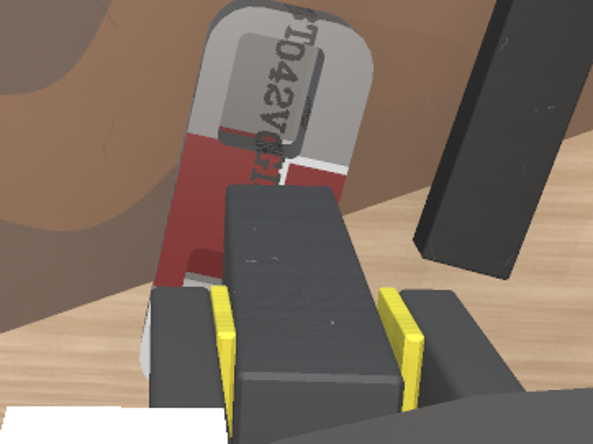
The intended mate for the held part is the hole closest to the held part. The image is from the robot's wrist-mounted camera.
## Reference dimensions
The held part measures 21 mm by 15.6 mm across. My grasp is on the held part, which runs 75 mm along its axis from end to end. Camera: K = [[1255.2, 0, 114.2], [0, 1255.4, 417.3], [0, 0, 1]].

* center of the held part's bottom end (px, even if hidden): (275, 253)
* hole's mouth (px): (270, 96)
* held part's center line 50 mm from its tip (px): (296, 378)
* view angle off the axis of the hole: 9 degrees
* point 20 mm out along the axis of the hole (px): (274, 111)
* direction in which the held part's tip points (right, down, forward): [0.07, -0.41, 0.91]

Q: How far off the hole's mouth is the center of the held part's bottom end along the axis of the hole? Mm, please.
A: Hard to tell from nearly end-on: about 75 to 104 mm. A look from the side would help.
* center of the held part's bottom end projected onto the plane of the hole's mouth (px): (258, 146)

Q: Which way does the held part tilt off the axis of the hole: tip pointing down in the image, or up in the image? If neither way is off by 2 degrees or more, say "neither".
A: neither

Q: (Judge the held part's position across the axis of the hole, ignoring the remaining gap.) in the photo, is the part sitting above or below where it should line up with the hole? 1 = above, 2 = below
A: 2

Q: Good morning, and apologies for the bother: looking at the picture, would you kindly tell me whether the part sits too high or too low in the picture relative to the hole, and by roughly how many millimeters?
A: Too low, by 10 mm

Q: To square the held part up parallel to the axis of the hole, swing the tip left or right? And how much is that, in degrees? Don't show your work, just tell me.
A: 0 degrees

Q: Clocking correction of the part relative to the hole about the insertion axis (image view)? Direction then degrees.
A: CW 11 deg

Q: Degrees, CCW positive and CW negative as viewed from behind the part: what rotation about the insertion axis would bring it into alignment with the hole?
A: -11°
